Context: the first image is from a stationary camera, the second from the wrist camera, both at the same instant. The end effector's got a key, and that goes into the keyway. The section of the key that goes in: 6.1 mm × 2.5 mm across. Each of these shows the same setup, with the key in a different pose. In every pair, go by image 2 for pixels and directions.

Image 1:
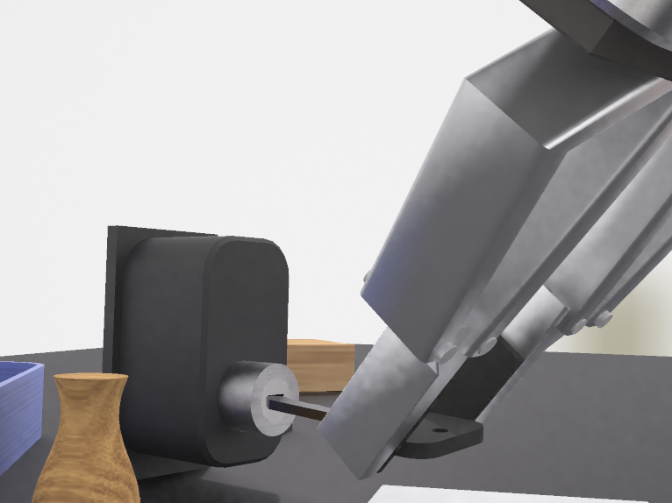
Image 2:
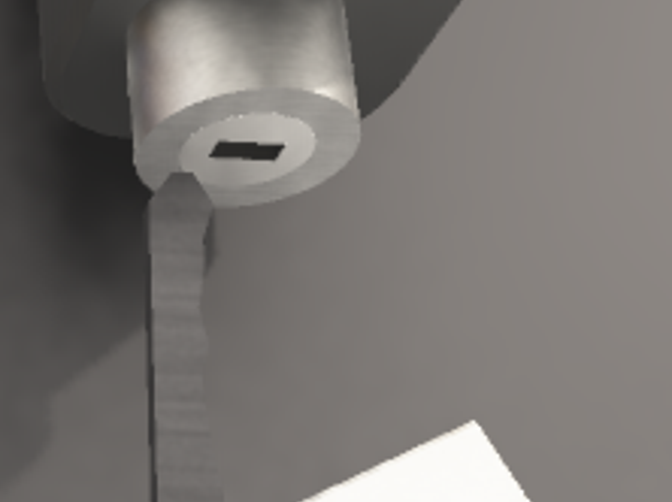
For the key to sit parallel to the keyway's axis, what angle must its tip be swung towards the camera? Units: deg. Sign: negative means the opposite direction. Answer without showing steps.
-3
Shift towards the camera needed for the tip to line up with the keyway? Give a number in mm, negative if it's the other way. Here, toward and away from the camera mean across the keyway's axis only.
-3
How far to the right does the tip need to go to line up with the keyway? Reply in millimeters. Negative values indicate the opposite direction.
+6
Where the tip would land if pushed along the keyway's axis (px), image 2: x=175, y=143
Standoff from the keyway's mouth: 4 mm

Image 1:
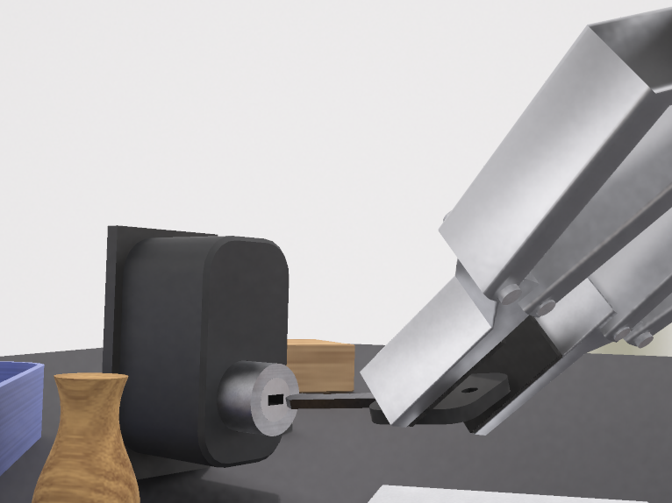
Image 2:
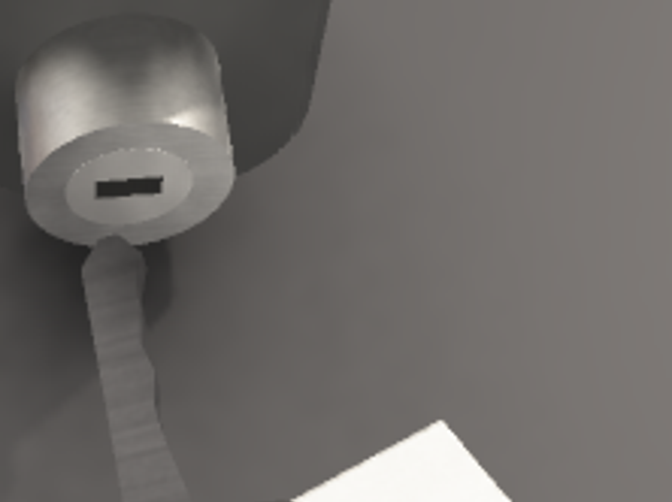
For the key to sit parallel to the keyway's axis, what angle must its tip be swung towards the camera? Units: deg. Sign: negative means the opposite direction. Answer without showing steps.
+5
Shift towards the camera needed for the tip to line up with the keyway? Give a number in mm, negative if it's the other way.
-1
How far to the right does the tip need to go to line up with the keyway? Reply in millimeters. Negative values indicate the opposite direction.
+2
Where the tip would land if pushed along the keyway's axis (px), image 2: x=104, y=187
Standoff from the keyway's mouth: 7 mm
